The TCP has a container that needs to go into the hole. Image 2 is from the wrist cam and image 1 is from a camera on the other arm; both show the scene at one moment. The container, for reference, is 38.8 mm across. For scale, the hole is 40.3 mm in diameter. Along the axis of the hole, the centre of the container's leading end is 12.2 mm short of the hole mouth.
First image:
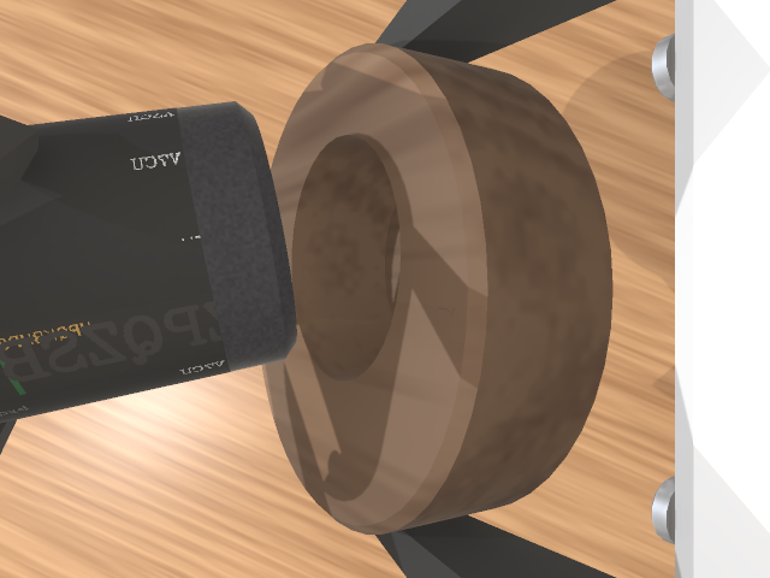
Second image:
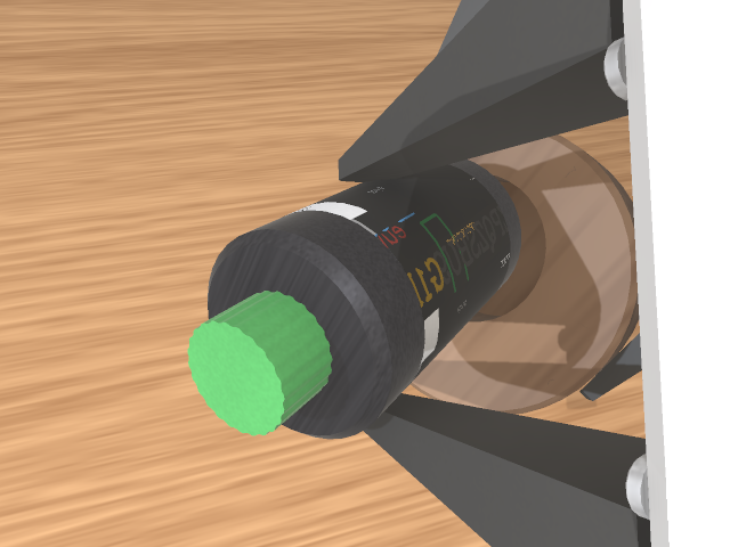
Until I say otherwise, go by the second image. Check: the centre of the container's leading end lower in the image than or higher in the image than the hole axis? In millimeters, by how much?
higher, 4 mm
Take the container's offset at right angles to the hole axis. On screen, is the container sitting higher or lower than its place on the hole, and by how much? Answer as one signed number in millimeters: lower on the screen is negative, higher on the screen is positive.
+4 mm
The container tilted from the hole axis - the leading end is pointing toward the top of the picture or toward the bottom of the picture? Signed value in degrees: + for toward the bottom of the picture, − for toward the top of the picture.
-19
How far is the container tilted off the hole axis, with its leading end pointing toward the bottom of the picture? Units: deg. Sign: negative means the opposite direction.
-19
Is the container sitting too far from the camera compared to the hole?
Yes
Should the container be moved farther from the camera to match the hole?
No
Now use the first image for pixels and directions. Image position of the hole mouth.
(336, 258)
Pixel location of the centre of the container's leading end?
(271, 231)
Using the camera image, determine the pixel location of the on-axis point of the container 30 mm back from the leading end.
(59, 267)
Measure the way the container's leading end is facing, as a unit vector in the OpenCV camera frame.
[0.95, -0.19, 0.24]
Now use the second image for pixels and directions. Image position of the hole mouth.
(470, 247)
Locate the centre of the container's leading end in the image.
(448, 229)
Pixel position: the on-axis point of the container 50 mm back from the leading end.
(338, 306)
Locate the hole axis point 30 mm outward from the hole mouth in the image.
(421, 245)
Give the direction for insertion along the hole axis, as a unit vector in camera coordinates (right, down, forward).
[0.53, -0.02, 0.85]
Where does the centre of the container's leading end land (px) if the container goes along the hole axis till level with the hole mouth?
(466, 231)
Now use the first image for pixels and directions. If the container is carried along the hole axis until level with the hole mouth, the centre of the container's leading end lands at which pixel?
(343, 235)
